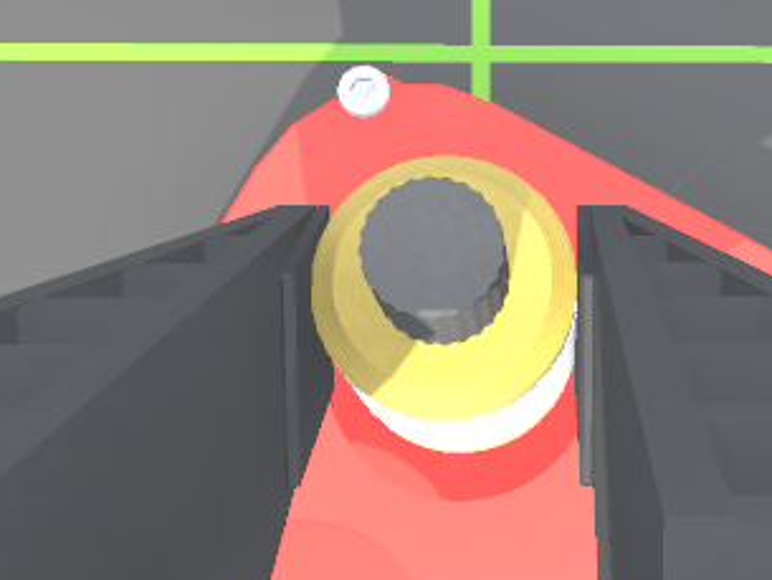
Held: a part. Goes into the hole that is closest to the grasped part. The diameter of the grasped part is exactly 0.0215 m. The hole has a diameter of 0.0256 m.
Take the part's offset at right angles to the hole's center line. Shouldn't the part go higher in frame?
No
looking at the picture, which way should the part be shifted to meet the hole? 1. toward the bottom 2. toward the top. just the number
1
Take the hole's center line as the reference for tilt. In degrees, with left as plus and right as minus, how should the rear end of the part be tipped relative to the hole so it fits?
-2.1°
